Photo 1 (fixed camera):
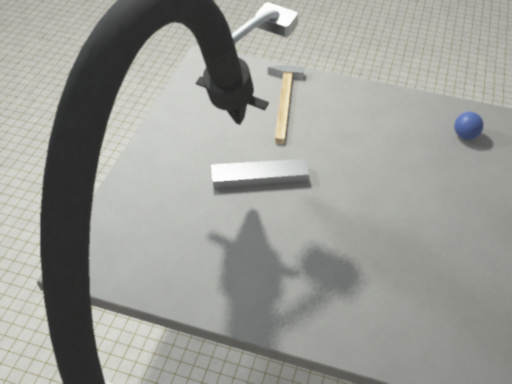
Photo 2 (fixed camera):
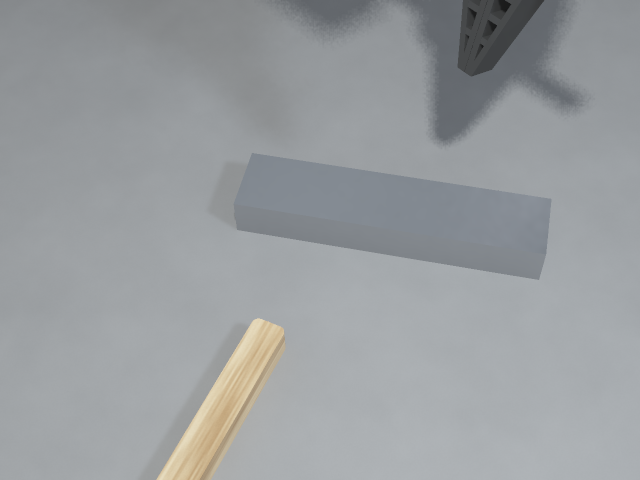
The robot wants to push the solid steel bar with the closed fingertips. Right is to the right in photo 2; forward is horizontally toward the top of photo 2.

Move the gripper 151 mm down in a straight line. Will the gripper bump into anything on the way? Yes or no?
Yes
